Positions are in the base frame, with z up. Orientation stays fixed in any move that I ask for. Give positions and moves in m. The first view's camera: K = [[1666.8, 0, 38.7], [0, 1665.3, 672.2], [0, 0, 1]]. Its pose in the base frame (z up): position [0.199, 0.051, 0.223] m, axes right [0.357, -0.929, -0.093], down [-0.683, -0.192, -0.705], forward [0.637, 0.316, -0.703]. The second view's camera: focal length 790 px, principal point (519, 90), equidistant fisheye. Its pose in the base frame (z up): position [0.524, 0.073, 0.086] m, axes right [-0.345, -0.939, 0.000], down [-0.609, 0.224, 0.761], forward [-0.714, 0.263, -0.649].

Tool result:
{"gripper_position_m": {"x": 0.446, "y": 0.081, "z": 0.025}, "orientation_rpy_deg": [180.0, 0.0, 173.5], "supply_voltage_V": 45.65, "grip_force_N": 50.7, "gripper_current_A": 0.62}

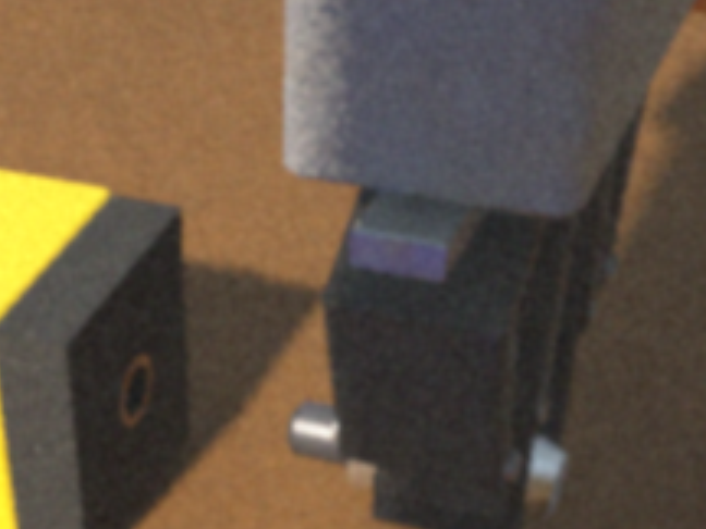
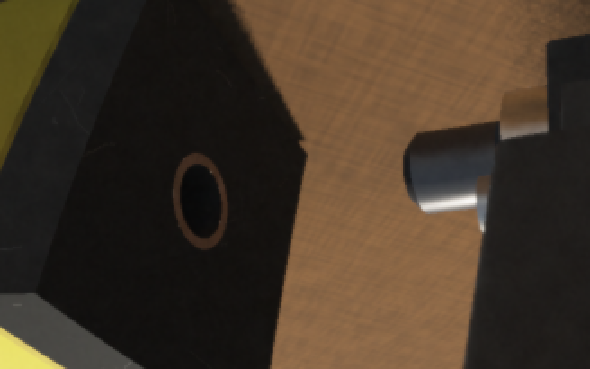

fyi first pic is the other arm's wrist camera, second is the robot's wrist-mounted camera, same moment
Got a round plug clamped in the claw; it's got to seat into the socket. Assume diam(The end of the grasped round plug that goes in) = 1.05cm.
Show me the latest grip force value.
50.7 N

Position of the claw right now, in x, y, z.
{"x": 0.446, "y": 0.081, "z": 0.025}
